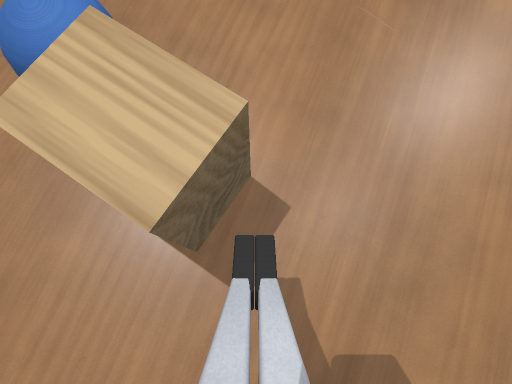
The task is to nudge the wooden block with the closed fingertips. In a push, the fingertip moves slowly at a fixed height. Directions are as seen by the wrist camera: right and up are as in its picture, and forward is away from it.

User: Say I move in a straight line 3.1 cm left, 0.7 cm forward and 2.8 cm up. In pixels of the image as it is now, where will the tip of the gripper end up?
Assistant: (171, 165)

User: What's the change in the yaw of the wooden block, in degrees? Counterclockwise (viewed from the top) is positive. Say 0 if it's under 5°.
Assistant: 0
